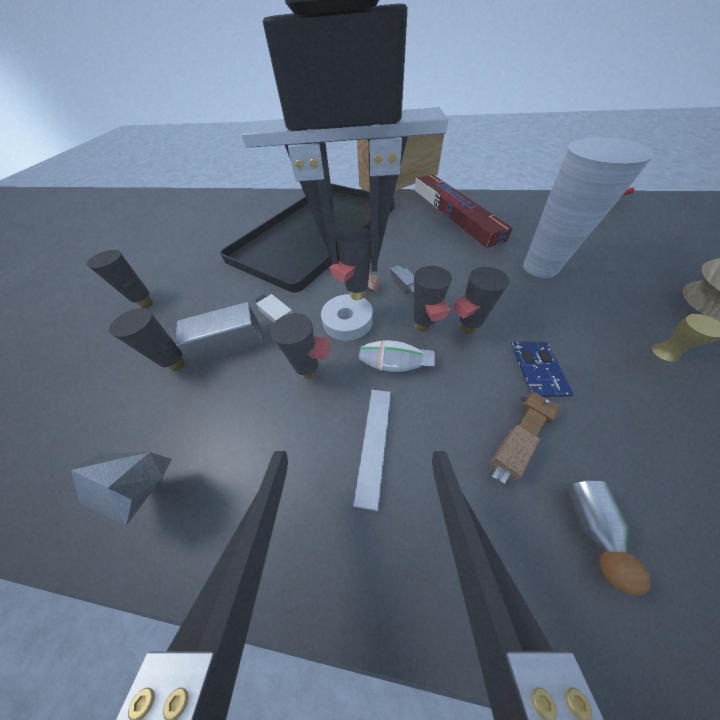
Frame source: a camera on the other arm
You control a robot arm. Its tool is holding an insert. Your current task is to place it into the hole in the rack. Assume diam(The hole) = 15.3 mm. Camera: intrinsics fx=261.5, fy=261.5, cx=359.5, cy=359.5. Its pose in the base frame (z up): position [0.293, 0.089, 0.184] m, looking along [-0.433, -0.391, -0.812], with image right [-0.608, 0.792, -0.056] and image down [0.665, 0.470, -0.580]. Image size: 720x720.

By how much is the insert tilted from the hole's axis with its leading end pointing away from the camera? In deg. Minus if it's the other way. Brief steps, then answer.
If it were straight, the insert would be seen about 49° from end-on
It's seen about 50° from end-on
Its back end leans 50 - 49 = 1° farther from the camera, so its leading end points closer to the camera
So: -1

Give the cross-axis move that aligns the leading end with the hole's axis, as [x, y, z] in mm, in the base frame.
[15.7, -3.2, 0.0]

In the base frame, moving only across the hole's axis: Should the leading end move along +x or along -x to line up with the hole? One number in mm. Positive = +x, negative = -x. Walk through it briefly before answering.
Move right ≈ -13.1 mm, along [-0.68, 0.73, 0.00]
Move farther from the camera ≈ -9.3 mm, along [-0.73, -0.68, 0.00]
x: -13.1 × -0.68 + -9.3 × -0.73 = 15.7 mm
So: +15.7

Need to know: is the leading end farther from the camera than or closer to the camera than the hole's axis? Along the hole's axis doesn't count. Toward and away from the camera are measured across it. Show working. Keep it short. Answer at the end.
Leading end at (357, 295), hole at (345, 313)
Gap along the axis ≈ 11.5 mm
Pushed straight in, it lands at (358, 305)
Its miss has a component of 6.9 px farther from the camera
Scale that way ≈ 0.74 px/mm
Offset = 6.9 / 0.74 = 9.3 mm
So: farther

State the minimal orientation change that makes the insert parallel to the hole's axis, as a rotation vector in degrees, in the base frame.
[0, 1, 0]
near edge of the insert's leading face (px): (358, 300)
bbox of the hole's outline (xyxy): [337, 307, 353, 319]
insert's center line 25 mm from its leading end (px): (356, 272)
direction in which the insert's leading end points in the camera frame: [0.04, 0.60, 0.80]
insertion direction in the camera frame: [0.06, 0.58, 0.81]
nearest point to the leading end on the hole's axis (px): (343, 304)
